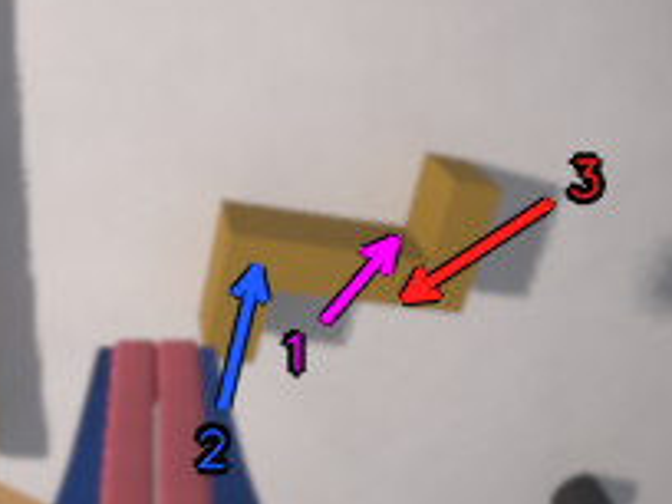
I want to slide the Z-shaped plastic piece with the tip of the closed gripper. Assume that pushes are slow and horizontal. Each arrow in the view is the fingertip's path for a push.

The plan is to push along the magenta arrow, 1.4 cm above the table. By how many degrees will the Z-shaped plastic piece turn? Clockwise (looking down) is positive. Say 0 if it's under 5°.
-10
